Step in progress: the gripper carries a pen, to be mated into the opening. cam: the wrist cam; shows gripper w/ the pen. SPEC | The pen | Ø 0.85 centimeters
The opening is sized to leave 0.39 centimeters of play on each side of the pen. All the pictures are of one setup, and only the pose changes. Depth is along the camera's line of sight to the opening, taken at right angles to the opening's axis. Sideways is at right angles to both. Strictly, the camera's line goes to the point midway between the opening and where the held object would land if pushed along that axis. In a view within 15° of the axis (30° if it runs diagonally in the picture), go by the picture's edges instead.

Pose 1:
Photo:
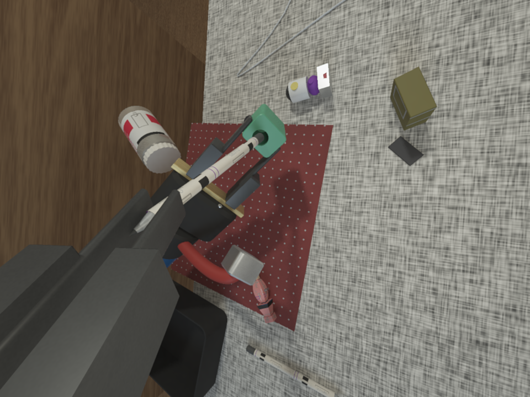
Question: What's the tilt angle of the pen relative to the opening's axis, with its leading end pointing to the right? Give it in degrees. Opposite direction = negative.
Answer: 21
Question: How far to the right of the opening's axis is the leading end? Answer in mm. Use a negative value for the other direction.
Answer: 0.1
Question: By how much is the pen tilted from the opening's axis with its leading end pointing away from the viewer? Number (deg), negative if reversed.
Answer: -4
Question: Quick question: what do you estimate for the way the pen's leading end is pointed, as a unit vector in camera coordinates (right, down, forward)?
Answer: [0.40, -0.54, 0.74]

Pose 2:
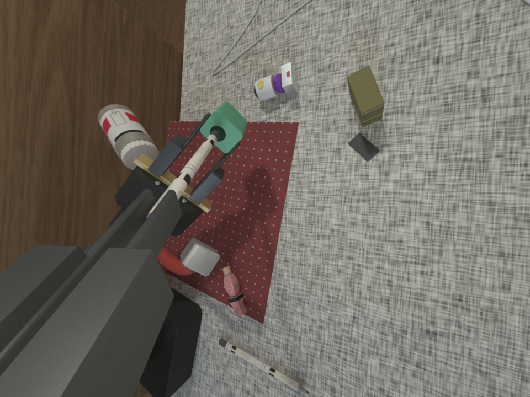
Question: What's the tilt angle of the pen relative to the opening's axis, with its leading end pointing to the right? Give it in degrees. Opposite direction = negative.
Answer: 0
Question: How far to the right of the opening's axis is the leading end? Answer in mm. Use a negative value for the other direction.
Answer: -2.0
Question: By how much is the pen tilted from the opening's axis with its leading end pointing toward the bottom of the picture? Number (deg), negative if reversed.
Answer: 0
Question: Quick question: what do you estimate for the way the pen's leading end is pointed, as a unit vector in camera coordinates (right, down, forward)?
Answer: [0.04, -0.59, 0.81]

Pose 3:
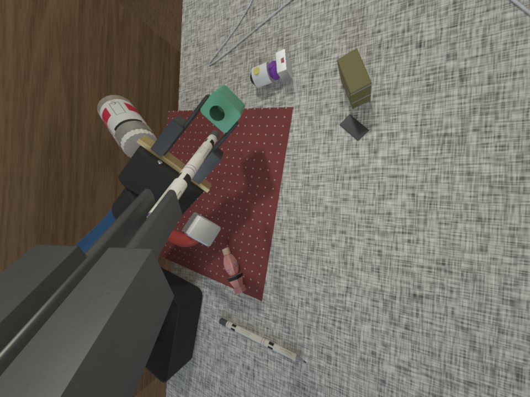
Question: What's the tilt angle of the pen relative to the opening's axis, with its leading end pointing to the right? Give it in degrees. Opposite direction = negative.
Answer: 1
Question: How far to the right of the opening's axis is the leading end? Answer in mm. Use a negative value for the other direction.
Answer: 2.2
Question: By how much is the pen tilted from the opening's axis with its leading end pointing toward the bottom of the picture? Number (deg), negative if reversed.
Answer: 0
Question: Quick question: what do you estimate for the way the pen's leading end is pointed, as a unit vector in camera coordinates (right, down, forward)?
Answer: [0.04, -0.59, 0.81]

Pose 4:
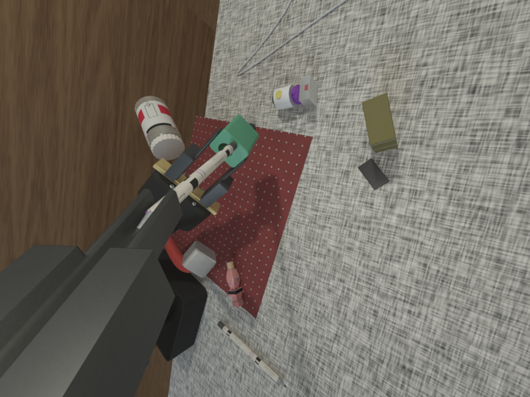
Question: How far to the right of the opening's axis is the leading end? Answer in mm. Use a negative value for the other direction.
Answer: 3.7
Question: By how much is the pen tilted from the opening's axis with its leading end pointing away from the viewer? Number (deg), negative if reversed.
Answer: 10
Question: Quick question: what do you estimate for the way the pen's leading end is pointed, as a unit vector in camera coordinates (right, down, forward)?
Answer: [0.18, -0.50, 0.85]

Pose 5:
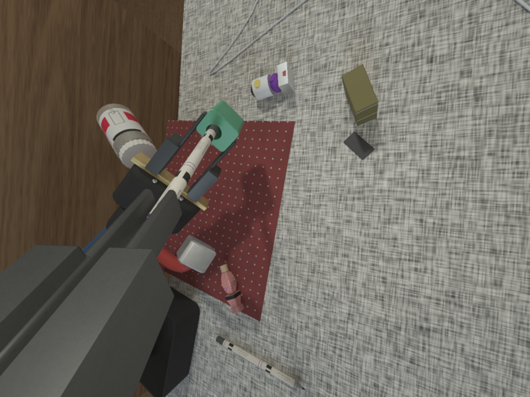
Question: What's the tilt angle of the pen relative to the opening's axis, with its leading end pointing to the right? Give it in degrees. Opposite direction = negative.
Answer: 0
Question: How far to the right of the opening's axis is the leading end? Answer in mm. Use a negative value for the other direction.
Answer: 2.3
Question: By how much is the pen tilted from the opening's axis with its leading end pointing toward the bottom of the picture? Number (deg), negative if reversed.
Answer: -3
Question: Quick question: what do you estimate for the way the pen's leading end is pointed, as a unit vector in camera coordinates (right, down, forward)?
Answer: [0.03, -0.63, 0.78]

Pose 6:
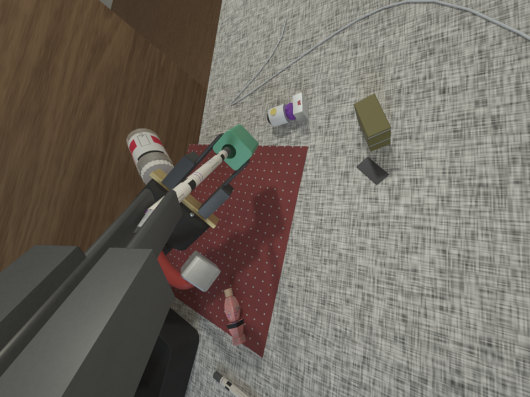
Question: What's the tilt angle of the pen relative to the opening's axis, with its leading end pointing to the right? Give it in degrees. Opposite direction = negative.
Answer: 0
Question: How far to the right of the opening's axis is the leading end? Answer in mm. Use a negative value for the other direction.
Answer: 0.0
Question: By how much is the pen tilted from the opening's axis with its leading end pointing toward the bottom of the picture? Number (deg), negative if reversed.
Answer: 0
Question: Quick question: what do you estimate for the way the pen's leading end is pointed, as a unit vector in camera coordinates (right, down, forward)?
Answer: [0.12, -0.46, 0.88]
